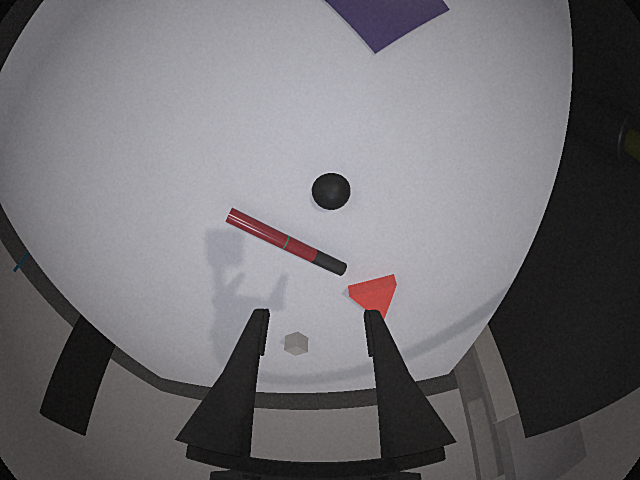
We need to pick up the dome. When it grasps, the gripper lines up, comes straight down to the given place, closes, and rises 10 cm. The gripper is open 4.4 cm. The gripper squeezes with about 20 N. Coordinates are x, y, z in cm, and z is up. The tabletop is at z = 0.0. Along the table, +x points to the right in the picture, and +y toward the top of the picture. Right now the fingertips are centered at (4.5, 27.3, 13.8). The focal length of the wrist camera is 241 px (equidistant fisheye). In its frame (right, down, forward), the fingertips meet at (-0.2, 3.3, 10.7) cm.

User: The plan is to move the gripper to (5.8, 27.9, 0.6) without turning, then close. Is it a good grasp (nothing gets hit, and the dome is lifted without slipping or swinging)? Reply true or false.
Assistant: false

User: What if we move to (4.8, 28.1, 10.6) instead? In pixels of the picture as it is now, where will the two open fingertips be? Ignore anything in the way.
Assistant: (281, 251) and (364, 252)

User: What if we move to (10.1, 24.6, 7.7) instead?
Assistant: (365, 261) and (420, 260)

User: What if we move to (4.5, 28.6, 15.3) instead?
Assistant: (259, 322) and (373, 323)

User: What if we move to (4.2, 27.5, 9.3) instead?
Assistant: (275, 244) and (349, 245)

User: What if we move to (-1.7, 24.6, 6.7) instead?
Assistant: (212, 251) and (265, 252)

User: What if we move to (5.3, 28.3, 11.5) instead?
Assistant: (288, 261) and (375, 261)

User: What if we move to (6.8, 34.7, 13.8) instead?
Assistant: (317, 146) and (464, 159)

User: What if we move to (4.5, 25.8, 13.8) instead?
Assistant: (274, 326) and (360, 327)
